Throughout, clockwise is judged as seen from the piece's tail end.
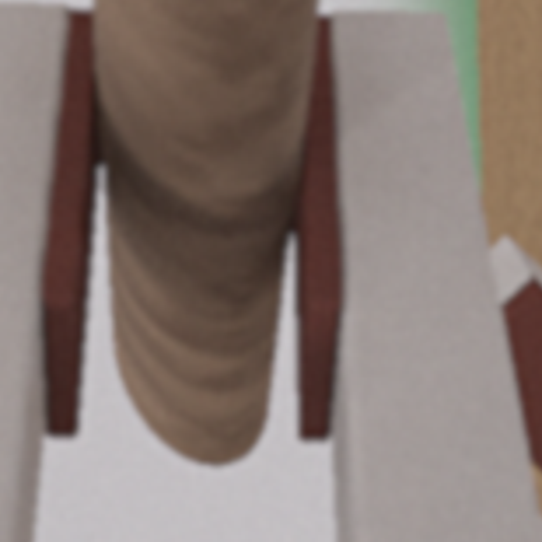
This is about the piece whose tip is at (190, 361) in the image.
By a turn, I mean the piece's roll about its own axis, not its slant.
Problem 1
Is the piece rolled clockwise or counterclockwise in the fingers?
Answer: counterclockwise
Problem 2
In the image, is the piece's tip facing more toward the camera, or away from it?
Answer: away
